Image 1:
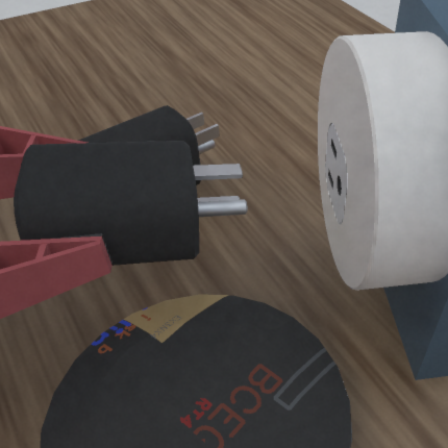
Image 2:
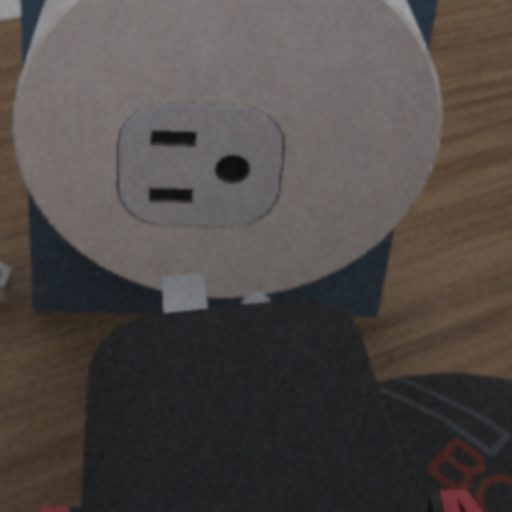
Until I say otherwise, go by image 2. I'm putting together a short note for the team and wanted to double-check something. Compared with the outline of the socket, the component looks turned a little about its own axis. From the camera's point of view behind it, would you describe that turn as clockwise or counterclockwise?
Counterclockwise

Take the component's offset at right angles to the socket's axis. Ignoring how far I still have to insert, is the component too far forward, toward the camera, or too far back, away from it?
It's too far back.

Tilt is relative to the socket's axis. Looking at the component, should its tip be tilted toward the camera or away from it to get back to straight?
toward

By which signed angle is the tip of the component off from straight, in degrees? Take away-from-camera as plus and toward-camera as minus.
+5°

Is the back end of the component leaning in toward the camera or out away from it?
toward

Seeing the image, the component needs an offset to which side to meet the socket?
The left

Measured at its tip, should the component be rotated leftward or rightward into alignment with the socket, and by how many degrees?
Rightward, 4°
